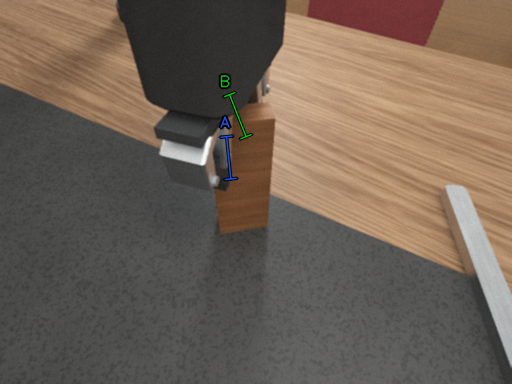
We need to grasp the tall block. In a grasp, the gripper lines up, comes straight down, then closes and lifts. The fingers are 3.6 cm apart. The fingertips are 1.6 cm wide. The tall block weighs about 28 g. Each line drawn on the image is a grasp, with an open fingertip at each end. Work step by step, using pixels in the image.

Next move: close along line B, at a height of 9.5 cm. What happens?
Open fingertips: (229, 94) and (245, 136)
Way in: clear.
Between the pads: nothing. They close 0.2 cm short of it.
Answer: The fingers miss it, and close on air.
